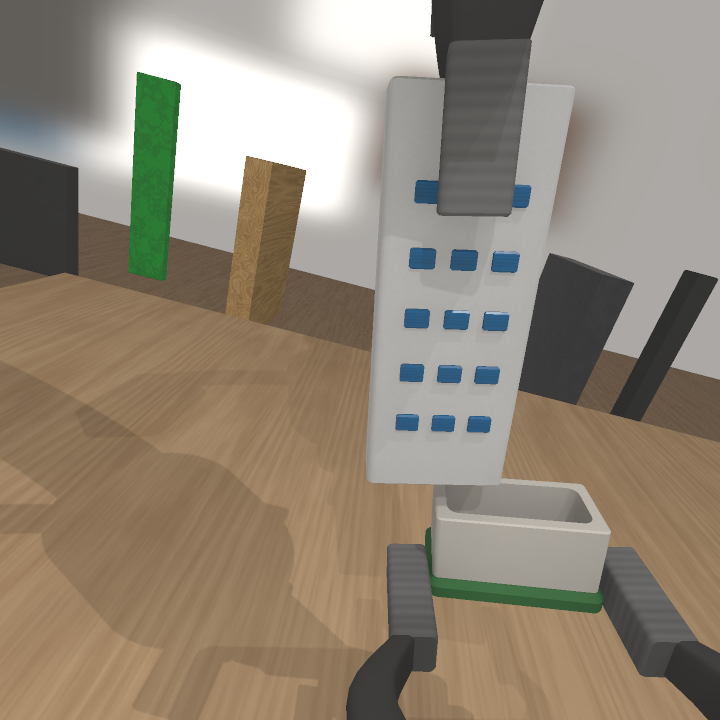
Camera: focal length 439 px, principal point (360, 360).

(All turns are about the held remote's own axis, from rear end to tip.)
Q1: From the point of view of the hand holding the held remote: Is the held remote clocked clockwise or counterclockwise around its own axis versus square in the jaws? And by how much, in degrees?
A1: 9° counterclockwise
